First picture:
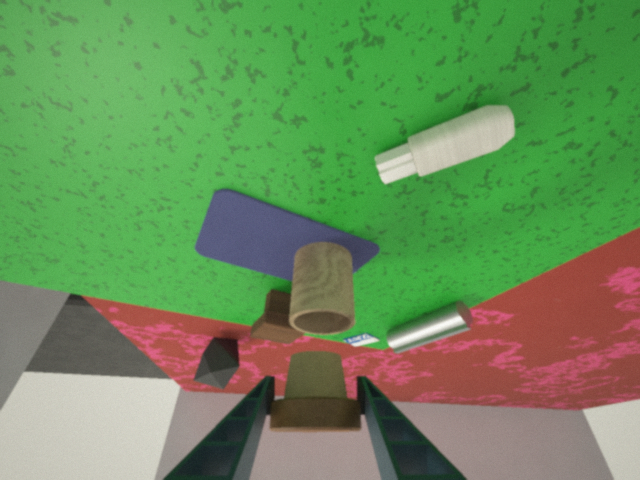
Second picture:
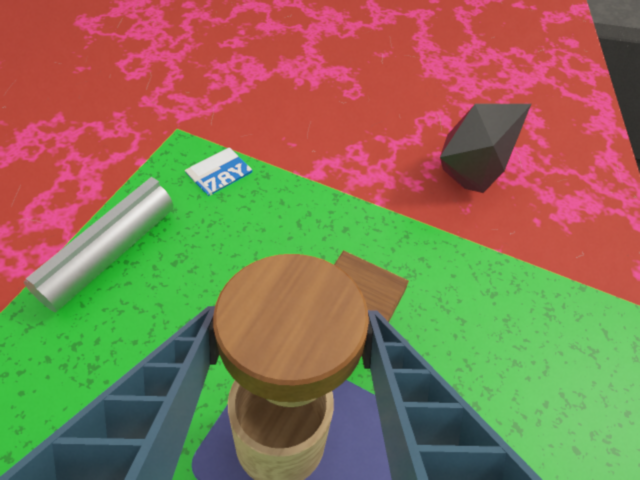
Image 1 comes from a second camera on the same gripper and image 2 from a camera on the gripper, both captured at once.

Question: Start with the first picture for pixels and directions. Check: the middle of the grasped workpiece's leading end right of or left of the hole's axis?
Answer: left
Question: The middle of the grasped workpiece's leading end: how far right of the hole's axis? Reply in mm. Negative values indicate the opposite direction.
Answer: -3
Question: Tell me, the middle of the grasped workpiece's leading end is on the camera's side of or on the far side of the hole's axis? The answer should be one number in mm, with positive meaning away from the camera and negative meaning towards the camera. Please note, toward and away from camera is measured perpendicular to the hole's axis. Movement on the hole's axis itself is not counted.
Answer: 5
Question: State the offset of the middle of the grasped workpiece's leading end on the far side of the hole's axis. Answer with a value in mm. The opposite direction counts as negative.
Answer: 5
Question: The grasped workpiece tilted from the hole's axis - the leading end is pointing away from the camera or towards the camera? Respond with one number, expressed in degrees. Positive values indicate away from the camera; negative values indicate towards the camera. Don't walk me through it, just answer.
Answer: -3
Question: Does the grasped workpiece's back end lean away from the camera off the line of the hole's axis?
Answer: yes
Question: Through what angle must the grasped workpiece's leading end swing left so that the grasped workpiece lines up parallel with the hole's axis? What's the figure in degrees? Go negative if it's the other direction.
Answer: -1
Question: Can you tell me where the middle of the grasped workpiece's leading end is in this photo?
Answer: (315,357)
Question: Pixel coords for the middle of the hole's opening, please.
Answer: (322,323)
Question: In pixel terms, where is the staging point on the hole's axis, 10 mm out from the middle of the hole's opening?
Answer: (321,340)
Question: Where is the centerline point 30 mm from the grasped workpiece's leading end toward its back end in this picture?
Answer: (315,420)
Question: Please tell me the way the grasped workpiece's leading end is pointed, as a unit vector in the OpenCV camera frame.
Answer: [0.00, -0.83, 0.56]
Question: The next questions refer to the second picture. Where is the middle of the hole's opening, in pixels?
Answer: (281,401)
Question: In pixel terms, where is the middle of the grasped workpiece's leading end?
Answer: (291,367)
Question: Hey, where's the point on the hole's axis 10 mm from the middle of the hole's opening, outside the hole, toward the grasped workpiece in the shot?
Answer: (281,391)
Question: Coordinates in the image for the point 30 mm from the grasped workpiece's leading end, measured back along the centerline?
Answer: (291,320)
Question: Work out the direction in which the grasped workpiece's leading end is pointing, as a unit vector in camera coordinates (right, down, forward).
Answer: [-0.04, 0.64, 0.77]
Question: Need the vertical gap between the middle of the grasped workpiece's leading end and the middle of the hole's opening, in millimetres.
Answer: 17 mm
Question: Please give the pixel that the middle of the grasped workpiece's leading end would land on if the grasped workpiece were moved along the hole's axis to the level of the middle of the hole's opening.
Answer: (290,387)
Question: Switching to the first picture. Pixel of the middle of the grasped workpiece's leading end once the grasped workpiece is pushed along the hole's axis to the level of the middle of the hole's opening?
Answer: (316,326)
